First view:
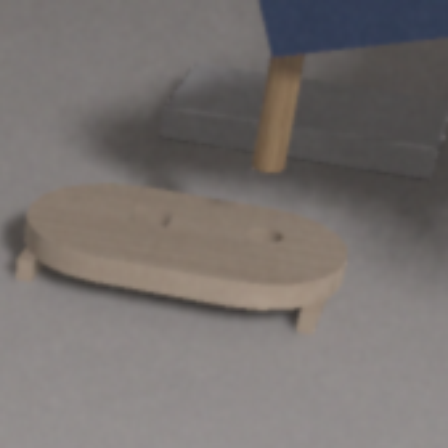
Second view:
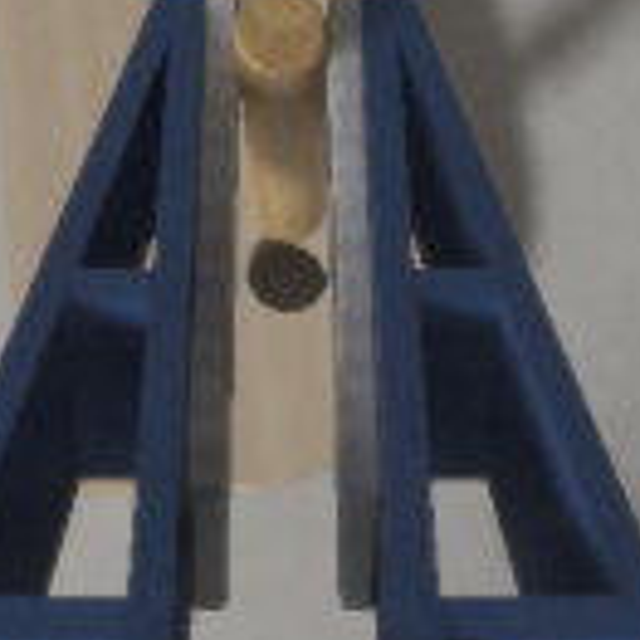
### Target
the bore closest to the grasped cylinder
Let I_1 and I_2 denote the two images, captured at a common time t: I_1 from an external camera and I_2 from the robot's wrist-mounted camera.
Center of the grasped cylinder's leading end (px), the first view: [267, 167]
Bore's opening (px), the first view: [264, 235]
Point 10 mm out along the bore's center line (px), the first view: [275, 179]
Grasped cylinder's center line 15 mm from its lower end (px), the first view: [283, 79]
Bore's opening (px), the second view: [288, 270]
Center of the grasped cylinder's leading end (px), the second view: [289, 204]
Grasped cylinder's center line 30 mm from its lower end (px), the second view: [282, 56]
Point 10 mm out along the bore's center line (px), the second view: [290, 235]
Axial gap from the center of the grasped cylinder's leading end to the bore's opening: 11.9 mm
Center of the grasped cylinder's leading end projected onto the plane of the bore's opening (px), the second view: [287, 248]
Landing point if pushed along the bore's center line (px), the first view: [255, 233]
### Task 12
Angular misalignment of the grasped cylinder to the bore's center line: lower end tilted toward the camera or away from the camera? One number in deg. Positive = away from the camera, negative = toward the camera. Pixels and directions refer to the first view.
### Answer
2
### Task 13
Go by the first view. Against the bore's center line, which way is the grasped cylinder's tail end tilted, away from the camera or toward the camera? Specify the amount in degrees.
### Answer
Toward, 2°
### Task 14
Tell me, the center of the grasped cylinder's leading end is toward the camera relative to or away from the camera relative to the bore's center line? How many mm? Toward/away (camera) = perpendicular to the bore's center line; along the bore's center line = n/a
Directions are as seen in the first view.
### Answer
Away, 0.4 mm
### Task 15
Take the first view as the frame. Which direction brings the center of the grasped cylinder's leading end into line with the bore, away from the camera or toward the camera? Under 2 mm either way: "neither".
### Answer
neither
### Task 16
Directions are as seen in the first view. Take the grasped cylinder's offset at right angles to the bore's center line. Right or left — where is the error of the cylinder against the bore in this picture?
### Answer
Left
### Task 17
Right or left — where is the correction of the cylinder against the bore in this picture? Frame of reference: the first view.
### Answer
Right
